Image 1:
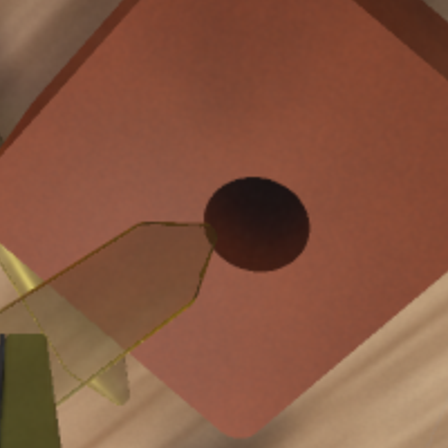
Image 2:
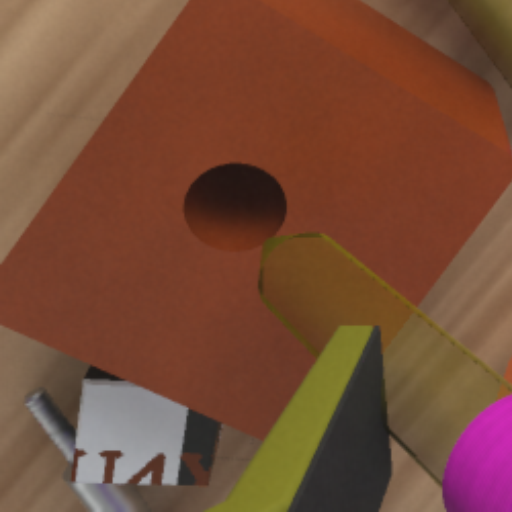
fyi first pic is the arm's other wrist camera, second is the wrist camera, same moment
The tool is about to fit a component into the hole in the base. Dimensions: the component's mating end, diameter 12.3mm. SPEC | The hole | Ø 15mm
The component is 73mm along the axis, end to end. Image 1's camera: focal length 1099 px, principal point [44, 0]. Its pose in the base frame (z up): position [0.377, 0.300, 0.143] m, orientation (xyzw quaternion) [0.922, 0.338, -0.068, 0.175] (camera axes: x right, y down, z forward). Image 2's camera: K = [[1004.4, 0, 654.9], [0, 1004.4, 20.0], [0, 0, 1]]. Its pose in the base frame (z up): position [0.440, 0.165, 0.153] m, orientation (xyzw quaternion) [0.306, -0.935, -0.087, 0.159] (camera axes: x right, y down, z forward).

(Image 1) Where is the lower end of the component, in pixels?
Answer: [207, 233]
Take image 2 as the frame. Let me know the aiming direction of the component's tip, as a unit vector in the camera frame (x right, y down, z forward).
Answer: [-0.66, -0.19, 0.73]
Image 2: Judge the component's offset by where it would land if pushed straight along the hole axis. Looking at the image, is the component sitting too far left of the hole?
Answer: No
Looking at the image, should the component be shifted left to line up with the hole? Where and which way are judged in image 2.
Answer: Yes
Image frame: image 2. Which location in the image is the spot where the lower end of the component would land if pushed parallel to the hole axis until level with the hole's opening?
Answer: [278, 219]
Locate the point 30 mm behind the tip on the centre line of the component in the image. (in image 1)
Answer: [64, 332]
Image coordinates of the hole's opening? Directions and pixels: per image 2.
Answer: [235, 207]
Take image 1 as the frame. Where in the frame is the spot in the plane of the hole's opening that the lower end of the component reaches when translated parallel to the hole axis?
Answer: [214, 203]
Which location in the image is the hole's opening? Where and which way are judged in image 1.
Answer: [256, 225]
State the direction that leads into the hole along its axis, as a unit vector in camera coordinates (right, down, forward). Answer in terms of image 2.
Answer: [-0.24, -0.26, 0.93]
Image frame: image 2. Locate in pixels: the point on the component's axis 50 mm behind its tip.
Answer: [441, 402]
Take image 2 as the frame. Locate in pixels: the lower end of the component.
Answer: [272, 246]
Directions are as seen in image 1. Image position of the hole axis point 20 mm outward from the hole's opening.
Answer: [245, 299]
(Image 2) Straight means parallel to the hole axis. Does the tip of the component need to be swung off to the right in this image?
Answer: Yes.
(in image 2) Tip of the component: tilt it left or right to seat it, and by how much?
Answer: Right by 25°
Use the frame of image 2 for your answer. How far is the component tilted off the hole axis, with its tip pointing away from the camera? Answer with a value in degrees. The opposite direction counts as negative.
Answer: 11
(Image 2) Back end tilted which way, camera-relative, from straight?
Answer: Toward the camera.
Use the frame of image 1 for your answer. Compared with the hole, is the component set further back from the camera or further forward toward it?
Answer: Further forward
